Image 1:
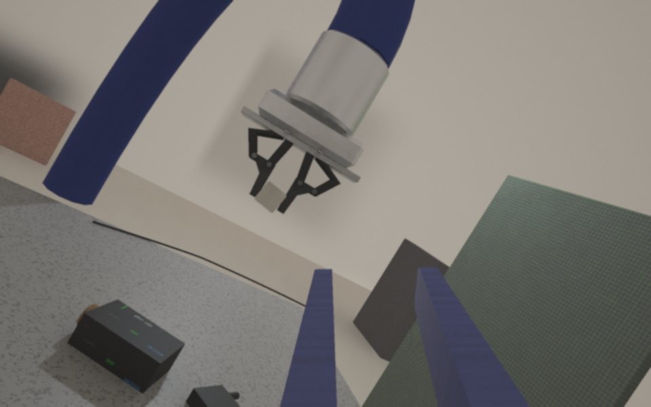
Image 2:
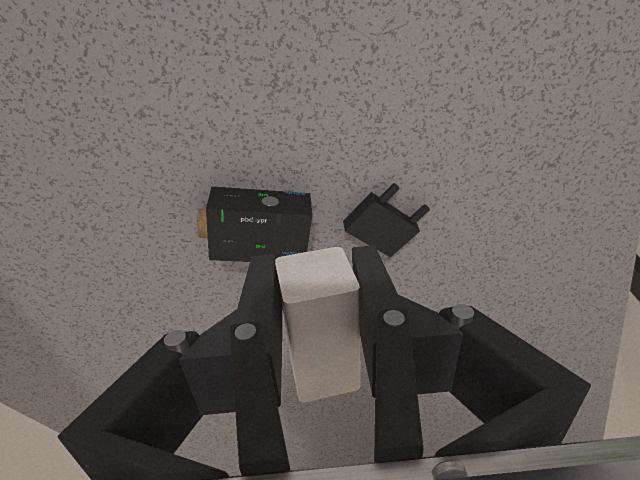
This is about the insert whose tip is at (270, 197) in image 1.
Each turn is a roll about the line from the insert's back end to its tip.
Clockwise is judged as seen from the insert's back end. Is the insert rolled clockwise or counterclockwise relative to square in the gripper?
Counterclockwise
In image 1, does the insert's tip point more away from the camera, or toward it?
Toward
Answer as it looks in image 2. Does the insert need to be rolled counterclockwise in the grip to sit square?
No
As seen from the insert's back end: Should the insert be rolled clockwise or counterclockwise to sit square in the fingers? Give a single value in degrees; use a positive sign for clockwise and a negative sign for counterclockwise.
9
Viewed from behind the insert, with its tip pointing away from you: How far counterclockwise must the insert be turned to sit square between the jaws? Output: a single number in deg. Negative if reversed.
-9
